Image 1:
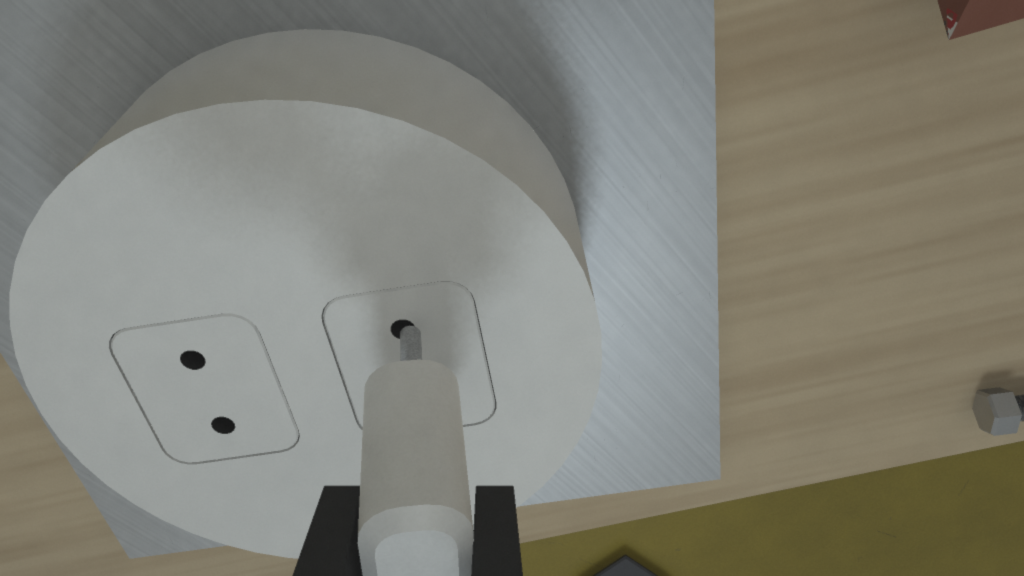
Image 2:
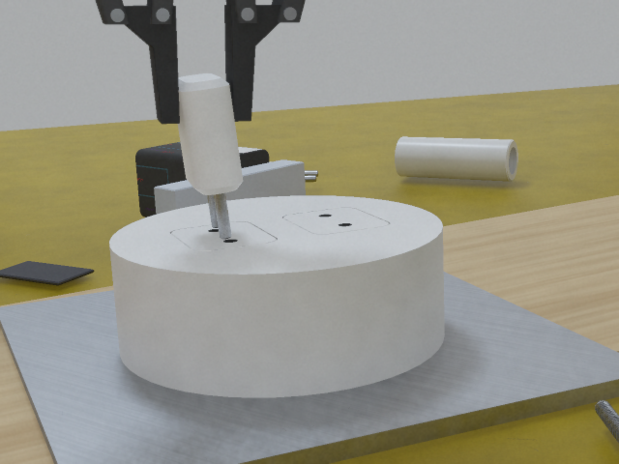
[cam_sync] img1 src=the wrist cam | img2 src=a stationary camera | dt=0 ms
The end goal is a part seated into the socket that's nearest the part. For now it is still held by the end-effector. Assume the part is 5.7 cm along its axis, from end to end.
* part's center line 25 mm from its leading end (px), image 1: (416, 451)
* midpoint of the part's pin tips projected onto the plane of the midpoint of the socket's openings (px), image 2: (221, 235)
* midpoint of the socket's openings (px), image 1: (412, 364)
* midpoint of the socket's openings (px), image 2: (222, 235)

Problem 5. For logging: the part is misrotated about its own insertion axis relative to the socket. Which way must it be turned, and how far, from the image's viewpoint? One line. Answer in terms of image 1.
counterclockwise 8 degrees

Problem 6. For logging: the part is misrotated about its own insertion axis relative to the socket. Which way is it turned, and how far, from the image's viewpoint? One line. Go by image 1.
clockwise 8 degrees
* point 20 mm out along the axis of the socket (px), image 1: (406, 428)
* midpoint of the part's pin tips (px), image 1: (413, 368)
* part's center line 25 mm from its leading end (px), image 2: (211, 166)
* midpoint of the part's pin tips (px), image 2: (221, 232)
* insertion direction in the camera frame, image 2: [0.05, 0.97, 0.23]
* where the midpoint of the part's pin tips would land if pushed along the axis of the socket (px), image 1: (413, 364)

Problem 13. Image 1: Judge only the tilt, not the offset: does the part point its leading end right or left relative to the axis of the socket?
left
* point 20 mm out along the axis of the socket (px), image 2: (218, 182)
